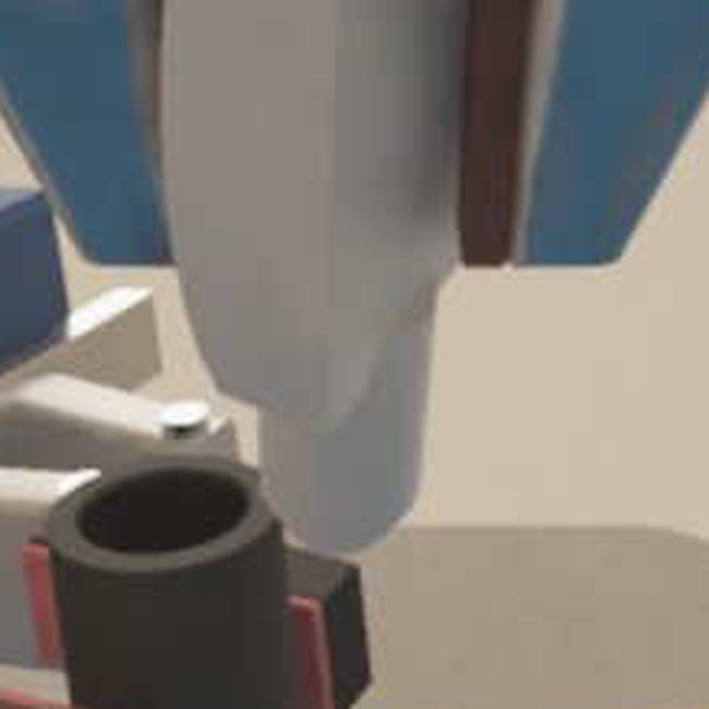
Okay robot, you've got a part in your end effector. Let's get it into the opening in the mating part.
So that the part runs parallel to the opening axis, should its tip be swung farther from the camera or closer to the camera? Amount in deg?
20° closer
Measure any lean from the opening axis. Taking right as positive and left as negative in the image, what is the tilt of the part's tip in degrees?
-3°
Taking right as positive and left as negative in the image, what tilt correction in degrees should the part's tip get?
3°
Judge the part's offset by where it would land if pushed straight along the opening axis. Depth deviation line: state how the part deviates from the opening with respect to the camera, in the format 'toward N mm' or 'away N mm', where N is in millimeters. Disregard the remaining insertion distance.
toward 8 mm
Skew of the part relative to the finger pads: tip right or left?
Left
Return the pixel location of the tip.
(338, 514)
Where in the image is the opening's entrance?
(163, 508)
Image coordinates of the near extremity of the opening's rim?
(163, 551)
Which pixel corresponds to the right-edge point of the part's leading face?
(389, 511)
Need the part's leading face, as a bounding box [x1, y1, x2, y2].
[287, 476, 390, 555]
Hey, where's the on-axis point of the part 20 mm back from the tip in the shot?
(347, 272)
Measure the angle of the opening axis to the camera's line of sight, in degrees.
62
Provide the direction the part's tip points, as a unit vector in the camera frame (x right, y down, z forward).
[-0.03, 0.79, 0.61]
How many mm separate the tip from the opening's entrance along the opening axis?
3 mm
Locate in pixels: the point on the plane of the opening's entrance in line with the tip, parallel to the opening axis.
(341, 550)
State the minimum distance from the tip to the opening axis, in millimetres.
14
